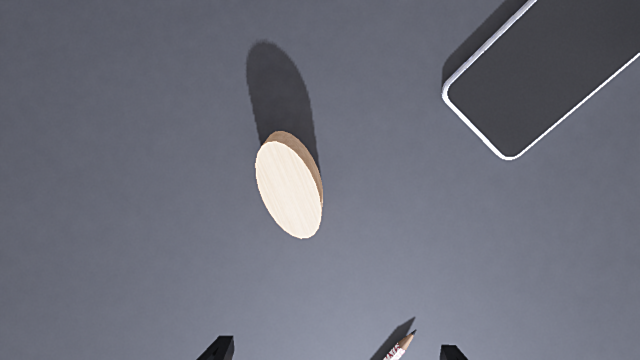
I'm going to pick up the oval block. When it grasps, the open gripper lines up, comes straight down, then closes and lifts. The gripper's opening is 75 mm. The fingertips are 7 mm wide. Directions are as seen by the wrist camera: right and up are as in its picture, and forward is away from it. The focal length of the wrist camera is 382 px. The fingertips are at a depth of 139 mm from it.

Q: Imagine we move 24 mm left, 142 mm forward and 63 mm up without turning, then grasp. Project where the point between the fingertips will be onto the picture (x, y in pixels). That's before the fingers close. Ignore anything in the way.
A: [295, 176]

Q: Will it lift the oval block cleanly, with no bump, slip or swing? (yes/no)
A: yes

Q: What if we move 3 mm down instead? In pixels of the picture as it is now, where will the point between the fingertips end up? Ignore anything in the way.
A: [335, 354]

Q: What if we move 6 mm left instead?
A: [319, 347]
